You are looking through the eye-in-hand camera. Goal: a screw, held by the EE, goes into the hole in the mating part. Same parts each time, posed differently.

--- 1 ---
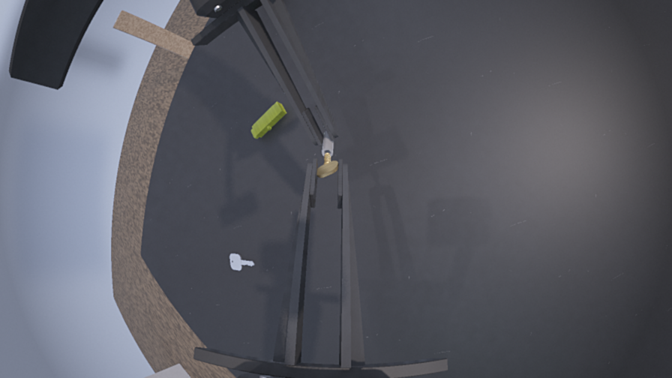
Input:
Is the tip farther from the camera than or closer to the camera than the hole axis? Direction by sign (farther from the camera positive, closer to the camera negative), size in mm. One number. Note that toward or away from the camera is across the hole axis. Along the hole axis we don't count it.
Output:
1
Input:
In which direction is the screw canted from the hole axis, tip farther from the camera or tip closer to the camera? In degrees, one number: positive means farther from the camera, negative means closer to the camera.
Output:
6

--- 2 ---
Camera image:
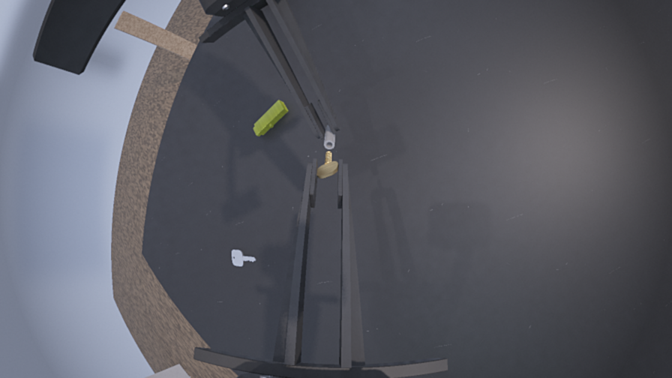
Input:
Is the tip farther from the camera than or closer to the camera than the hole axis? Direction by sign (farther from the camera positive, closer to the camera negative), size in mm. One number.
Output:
0
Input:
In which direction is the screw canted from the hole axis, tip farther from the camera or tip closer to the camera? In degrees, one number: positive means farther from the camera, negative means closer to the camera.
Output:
0

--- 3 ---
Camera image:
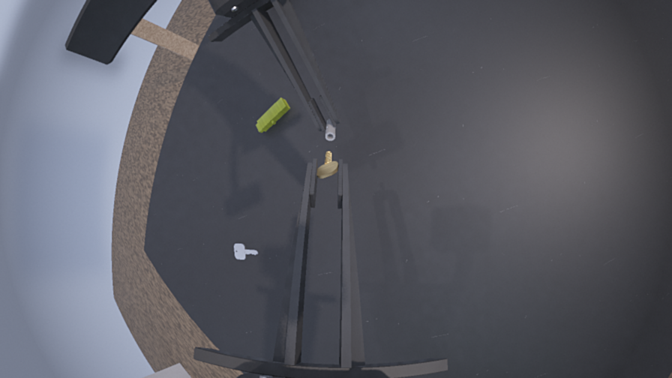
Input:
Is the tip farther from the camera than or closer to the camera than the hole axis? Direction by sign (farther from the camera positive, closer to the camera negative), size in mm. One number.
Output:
-2
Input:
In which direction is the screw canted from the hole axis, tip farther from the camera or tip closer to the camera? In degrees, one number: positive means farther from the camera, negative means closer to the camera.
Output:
0

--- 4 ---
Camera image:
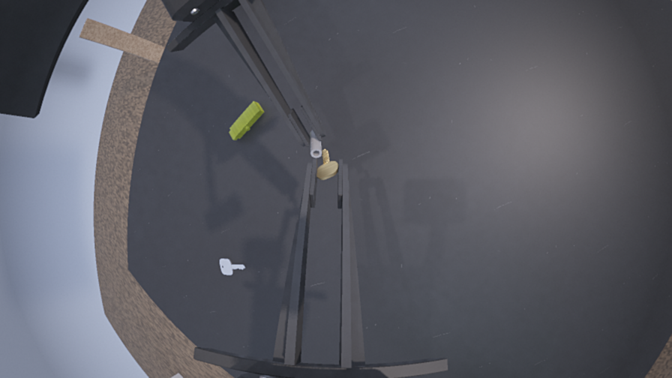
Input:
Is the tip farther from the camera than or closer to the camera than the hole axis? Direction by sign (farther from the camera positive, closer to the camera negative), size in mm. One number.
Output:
-1
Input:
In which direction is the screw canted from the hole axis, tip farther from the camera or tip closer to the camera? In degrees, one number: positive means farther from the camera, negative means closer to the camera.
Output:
-5

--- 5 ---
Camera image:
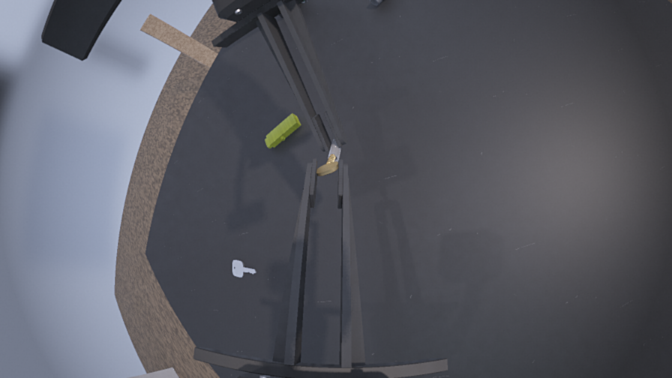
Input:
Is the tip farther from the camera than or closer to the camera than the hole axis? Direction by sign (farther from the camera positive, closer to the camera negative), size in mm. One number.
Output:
-1
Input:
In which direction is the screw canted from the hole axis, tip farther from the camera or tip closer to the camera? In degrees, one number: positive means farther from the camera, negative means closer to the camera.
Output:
4

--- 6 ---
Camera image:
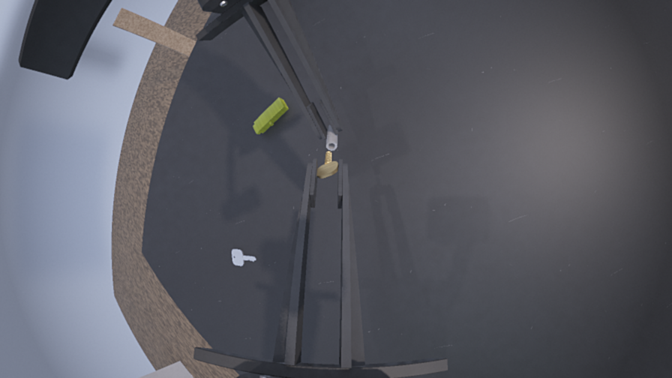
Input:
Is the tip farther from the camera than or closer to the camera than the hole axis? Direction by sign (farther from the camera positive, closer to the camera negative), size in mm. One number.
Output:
2
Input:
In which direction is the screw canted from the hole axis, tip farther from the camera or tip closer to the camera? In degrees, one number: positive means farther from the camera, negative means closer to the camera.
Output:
1

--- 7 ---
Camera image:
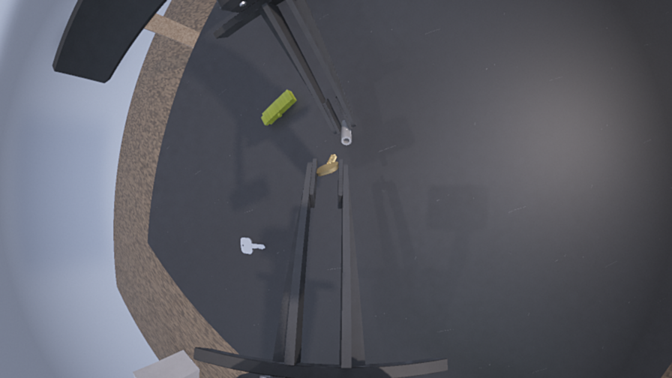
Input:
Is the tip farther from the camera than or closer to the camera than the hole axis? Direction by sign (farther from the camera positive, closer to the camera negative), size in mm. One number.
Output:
0
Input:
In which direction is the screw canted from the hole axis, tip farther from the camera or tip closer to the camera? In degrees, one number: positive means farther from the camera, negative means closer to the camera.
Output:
14

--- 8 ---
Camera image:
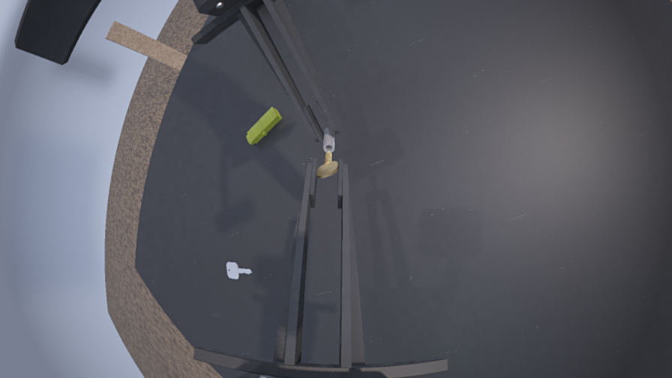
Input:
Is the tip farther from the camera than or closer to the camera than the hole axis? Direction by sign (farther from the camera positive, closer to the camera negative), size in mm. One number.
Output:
3
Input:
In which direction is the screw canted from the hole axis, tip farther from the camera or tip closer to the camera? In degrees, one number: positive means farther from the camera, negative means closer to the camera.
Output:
-2
